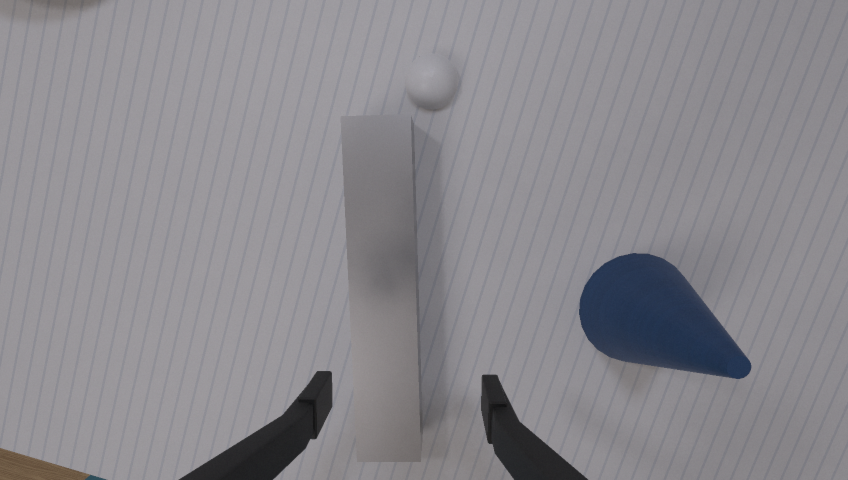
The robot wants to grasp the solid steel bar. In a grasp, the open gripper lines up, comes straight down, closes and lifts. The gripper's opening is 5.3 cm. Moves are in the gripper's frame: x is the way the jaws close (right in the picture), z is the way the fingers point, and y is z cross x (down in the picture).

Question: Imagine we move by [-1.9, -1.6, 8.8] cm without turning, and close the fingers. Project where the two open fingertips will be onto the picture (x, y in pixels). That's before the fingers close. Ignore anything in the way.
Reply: [338, 288] and [431, 290]

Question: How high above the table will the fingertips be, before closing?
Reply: 1.1 cm

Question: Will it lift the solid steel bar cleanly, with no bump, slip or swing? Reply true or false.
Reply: true

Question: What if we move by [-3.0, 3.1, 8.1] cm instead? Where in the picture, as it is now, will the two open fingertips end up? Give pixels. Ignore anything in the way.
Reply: [317, 373] and [411, 375]

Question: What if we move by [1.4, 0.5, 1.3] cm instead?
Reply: [378, 385] and [514, 388]

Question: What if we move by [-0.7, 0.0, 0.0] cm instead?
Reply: [312, 388] and [461, 391]

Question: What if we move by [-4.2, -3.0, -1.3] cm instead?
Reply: [189, 316] and [353, 319]

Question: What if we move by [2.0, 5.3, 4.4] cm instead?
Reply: [398, 453] and [510, 456]

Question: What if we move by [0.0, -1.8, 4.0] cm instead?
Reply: [354, 310] and [472, 312]

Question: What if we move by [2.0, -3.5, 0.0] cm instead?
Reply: [389, 293] and [543, 295]
